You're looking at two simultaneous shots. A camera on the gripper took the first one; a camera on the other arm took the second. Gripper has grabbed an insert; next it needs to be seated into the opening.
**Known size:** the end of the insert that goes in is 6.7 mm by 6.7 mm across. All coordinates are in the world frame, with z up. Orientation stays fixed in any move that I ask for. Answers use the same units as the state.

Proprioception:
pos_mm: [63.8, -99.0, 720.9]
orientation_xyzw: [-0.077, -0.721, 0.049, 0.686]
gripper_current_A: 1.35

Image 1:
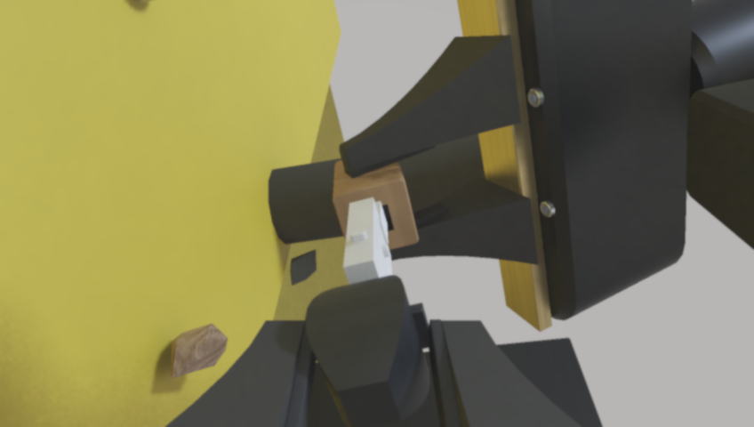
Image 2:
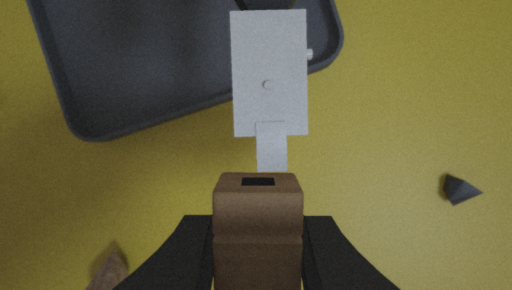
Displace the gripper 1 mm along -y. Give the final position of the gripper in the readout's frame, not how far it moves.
[63.8, -100.0, 720.9]
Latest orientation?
[-0.077, -0.721, 0.049, 0.686]
